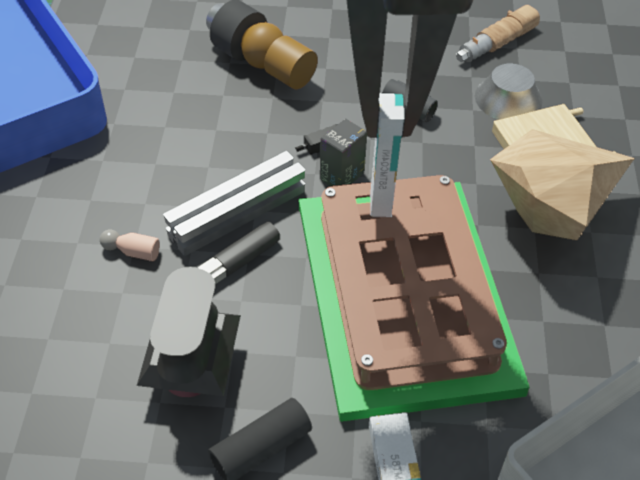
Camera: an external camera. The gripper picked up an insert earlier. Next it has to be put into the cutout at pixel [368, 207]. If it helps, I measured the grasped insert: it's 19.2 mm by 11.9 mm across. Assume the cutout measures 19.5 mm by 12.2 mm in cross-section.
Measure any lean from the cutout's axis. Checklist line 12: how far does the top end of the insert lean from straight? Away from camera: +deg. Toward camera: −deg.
2°
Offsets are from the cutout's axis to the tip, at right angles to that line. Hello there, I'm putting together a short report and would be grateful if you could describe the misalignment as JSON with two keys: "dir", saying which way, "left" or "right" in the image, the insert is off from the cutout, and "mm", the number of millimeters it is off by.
{"dir": "right", "mm": 7.3}
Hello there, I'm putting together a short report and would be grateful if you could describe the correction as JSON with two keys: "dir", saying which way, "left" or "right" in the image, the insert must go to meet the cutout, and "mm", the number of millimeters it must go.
{"dir": "left", "mm": 7.3}
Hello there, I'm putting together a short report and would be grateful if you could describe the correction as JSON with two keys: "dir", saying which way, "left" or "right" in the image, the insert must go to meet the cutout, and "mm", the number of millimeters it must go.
{"dir": "left", "mm": 7.3}
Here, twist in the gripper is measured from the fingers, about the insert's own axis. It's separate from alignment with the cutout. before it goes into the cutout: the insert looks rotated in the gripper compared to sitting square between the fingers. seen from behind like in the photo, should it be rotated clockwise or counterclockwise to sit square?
counterclockwise
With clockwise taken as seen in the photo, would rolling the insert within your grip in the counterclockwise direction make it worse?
No
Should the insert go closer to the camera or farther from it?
Farther
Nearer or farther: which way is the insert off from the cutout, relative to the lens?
Nearer
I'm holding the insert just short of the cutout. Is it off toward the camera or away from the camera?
It's off toward the camera.
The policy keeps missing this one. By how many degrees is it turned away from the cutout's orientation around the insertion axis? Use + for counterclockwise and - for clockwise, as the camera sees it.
-10°
